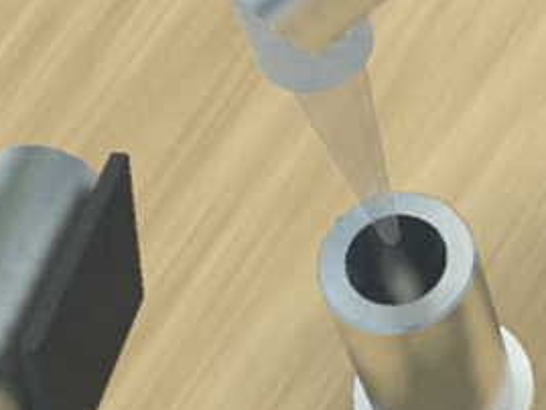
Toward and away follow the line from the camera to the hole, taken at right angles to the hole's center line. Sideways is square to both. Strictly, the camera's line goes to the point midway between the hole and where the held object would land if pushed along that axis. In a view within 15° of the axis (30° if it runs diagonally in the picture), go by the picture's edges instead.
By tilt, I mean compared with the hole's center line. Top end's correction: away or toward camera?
toward

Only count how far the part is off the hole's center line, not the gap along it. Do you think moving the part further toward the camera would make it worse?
No

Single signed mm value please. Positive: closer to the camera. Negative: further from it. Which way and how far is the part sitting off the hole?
-1
